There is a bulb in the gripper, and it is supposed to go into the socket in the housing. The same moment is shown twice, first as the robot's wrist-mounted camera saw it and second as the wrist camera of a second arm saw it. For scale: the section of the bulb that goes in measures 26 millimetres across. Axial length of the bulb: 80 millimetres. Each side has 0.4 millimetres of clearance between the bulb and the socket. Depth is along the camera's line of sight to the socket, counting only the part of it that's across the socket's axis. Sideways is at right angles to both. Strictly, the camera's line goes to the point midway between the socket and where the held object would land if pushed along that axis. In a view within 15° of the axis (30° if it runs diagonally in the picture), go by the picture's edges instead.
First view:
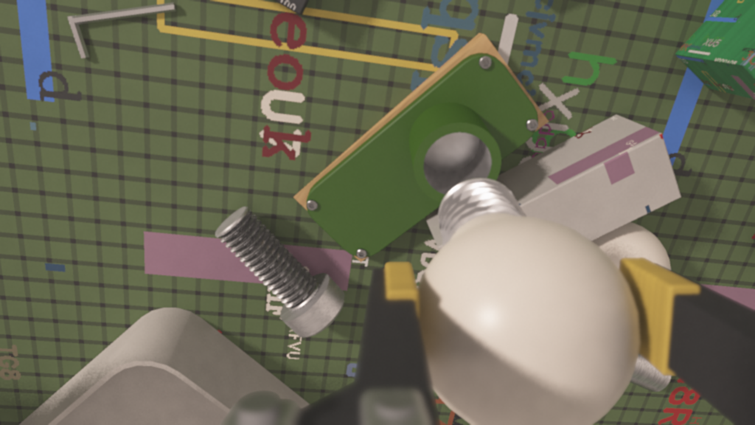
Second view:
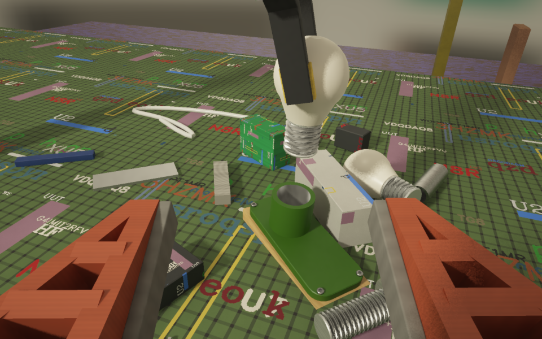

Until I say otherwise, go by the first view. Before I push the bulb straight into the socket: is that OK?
Yes. It's lined up and straight, so slide it straight in.
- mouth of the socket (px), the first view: (457, 165)
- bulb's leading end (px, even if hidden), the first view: (476, 212)
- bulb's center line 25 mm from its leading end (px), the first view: (492, 253)
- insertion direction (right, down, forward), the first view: [-0.01, -0.45, 0.90]
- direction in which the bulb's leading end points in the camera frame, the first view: [0.00, -0.45, 0.89]
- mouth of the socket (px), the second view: (293, 194)
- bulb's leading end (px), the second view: (300, 149)
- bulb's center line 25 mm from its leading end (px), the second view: (304, 118)
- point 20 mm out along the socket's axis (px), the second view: (296, 174)
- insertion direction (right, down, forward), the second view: [-0.08, 0.82, 0.56]
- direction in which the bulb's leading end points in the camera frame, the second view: [-0.08, 0.82, 0.57]
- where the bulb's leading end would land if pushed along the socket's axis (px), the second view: (293, 194)
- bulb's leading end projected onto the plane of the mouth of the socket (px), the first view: (457, 165)
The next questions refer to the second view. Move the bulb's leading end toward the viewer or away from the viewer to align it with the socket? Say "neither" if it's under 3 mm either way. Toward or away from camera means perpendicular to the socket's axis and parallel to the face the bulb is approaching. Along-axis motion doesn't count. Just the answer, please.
neither
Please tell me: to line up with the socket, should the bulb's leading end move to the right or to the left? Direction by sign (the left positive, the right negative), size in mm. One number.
+0.1
